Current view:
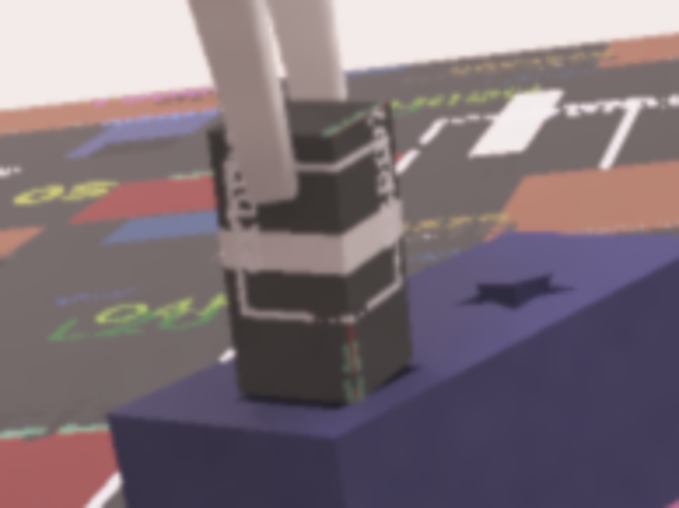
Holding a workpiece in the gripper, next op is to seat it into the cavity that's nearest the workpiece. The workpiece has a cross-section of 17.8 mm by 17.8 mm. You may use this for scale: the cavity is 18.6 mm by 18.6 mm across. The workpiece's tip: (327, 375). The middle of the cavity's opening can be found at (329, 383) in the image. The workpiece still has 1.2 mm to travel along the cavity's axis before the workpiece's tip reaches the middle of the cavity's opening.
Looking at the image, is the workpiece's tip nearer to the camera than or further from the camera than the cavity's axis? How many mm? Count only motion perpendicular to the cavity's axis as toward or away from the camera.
nearer, 0.1 mm

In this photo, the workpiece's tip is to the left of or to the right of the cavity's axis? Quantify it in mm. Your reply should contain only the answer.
left, 0.2 mm

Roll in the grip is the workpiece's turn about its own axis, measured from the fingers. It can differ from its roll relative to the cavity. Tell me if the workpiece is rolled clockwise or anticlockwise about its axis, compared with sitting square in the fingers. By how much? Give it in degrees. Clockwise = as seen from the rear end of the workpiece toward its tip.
clockwise, 6 deg

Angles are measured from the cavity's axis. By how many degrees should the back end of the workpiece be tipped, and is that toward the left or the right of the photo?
4°, toward the left.

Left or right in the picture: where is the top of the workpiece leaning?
Right

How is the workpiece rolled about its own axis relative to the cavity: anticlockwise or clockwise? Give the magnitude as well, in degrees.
anticlockwise, 14 deg
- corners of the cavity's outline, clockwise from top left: (233, 400), (322, 358), (424, 366), (338, 410)
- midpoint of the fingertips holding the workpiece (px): (304, 183)
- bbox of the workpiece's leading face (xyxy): [238, 349, 413, 403]
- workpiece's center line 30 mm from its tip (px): (304, 159)
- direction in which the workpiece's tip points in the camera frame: [0.06, 0.92, 0.39]
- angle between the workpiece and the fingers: 10 deg
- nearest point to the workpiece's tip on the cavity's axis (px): (328, 375)
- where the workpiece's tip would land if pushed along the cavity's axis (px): (328, 383)
